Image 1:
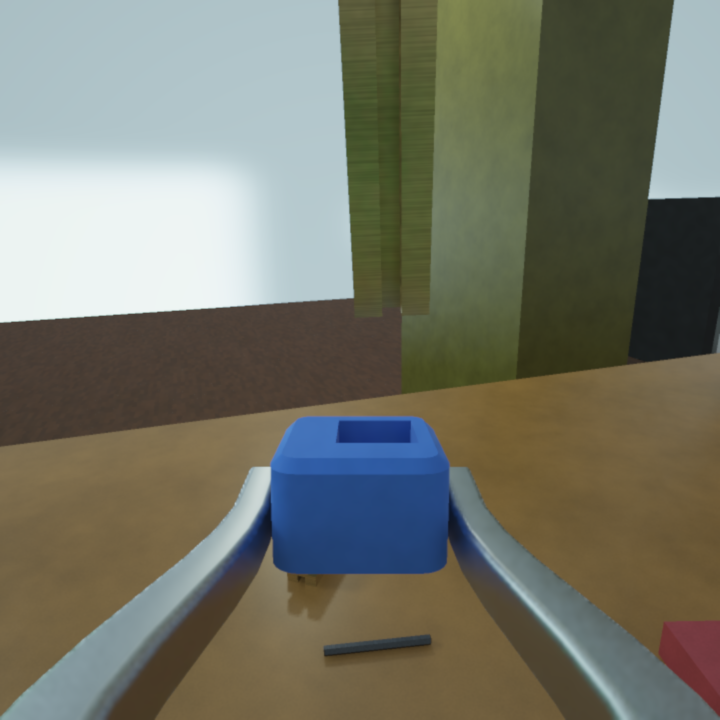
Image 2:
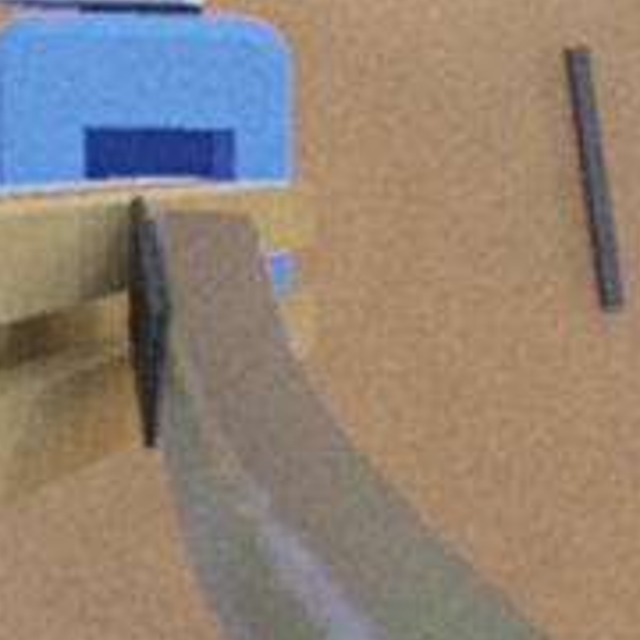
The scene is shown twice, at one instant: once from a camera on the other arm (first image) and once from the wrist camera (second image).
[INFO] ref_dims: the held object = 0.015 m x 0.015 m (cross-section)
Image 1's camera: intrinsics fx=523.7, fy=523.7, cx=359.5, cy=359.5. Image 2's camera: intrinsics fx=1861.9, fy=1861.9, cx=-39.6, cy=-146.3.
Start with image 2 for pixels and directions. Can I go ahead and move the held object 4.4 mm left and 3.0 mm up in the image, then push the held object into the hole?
Not yet. Tilt the held object's rear end 21.4 deg right and 2.8 deg down in the image, pivoting on its tip. Then make that move, and slide it straight in.
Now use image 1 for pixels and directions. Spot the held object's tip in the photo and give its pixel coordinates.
(389,301)
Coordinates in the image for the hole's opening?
(376,431)
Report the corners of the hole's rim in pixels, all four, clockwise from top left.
(338,420), (410,420), (418,443), (335,443)
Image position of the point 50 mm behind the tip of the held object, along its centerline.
(385,22)
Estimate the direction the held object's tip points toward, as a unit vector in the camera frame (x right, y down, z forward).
[0.04, 0.86, 0.51]
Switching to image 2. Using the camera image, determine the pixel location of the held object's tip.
(234,261)
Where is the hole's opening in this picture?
(159,203)
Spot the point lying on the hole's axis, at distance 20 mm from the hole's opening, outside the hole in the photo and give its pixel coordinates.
(179,221)
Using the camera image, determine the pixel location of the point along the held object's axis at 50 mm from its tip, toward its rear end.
(59,304)
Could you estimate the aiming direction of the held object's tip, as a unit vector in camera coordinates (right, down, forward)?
[0.37, 0.14, 0.92]
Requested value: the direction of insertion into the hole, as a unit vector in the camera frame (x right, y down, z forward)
[0.01, 0.10, 0.99]
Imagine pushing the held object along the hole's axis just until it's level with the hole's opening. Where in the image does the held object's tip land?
(200,232)
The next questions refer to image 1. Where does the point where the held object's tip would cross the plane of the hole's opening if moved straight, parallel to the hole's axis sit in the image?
(388,425)
